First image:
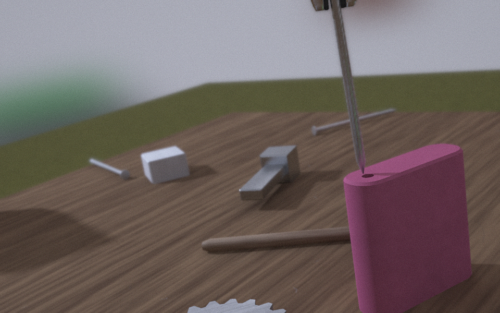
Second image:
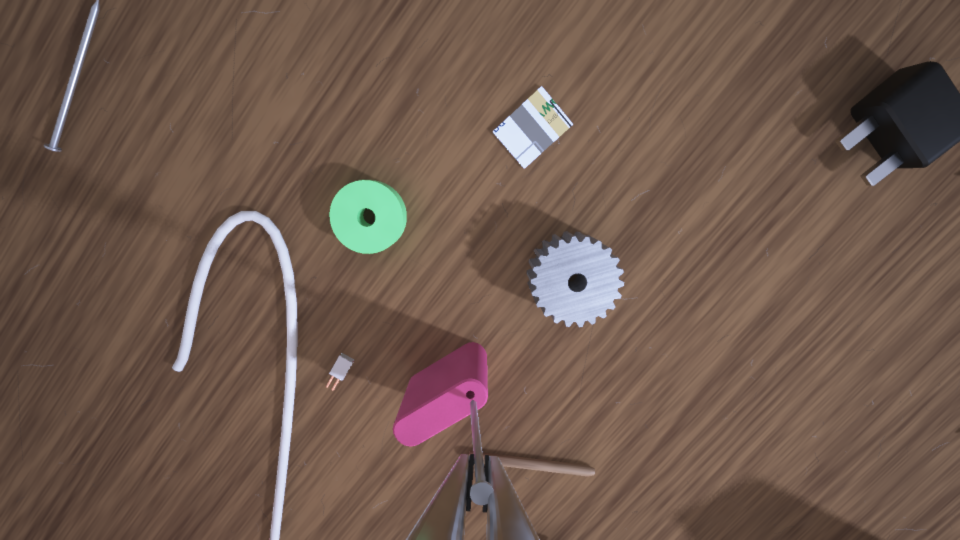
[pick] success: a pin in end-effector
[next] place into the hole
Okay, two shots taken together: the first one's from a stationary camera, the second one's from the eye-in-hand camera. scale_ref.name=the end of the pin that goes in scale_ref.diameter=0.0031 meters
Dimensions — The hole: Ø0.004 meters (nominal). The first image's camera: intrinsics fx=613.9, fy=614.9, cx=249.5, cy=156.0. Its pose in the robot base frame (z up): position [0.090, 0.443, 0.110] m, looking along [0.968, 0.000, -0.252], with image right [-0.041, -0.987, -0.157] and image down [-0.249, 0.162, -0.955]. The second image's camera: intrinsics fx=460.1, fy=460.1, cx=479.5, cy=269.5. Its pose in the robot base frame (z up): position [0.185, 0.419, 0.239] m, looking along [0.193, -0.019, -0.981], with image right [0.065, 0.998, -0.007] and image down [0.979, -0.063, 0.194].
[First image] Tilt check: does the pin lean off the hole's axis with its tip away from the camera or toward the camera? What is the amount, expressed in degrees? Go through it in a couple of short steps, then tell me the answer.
If it were straight, the pin would be seen about 72° from end-on
It's seen about 65° from end-on
Its rear end leans 72 - 65 = 7° toward the camera, so its tip points away from the camera
=> away, 7°

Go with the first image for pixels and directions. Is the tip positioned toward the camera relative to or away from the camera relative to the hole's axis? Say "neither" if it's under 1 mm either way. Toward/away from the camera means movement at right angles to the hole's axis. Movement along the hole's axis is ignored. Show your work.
The first image: tip at [363, 173], hole at [367, 175]
The second image: tip at [472, 400], hole at [470, 394]
Let g be the gap along the axis, d the offset away from the first image's camera, and s the offset to the right in the first image
s ≈ -1.4 mm
In the first image it looks 0.9 mm out along the axis: 0.95 g + 0.31 d = 0.9
In the second image it looks 2.2 mm out along the axis: 0.44 g + 0.89 d - 0.06 s = 2.2
Solving: g = 0.2 mm, d = 2.3 mm
=> away
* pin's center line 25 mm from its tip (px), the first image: [351, 101]
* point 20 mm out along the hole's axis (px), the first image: [360, 115]
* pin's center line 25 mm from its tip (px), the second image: [474, 422]
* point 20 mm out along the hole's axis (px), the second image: [468, 417]
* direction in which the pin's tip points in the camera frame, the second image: [-0.05, -0.07, 1.00]
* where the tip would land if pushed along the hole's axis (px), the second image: [472, 399]
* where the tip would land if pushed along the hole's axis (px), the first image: [363, 174]
